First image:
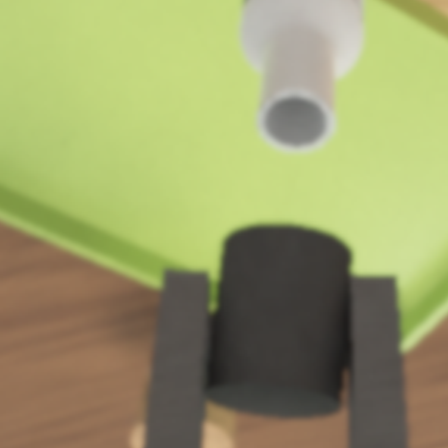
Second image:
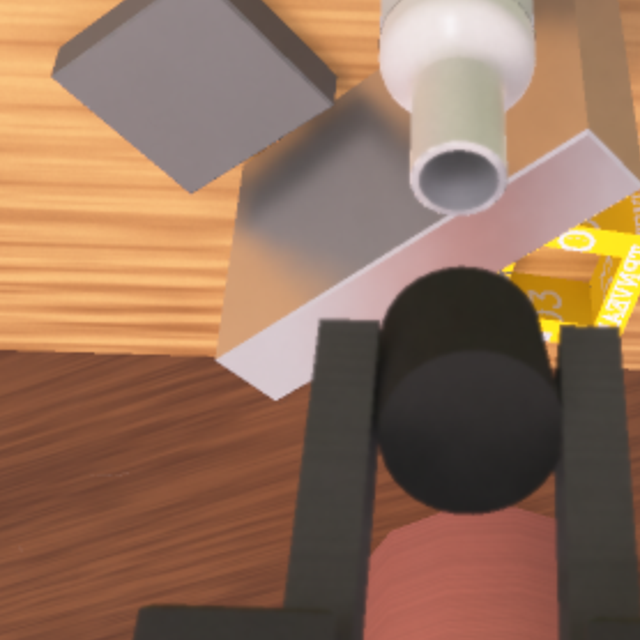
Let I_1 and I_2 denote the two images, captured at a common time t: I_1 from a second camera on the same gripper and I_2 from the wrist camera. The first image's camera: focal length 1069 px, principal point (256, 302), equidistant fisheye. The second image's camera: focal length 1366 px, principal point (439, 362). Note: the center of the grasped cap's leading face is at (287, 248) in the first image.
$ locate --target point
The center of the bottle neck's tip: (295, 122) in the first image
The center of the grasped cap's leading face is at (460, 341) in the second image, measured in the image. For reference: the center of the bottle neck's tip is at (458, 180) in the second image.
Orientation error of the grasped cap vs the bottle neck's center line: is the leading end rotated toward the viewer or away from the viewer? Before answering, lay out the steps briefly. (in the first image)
If it were straight, the grasped cap would be seen about 45° from end-on
It's seen about 68° from end-on
Its tail end leans 68 - 45 = 23° away from the viewer, so its leading end points toward the viewer
Answer: Toward
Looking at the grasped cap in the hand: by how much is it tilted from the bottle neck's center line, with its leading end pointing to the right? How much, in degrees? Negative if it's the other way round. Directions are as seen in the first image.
+2
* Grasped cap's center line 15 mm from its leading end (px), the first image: (277, 355)
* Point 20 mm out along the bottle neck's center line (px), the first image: (290, 212)
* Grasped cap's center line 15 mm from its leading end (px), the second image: (468, 404)
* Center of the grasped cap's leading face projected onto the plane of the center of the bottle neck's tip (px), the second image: (458, 178)
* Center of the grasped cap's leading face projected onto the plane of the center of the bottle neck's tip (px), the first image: (295, 124)
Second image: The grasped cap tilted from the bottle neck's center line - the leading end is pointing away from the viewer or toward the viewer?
Away
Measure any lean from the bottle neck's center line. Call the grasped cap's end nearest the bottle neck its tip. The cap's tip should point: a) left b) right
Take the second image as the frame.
b
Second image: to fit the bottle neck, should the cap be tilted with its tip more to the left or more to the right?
right
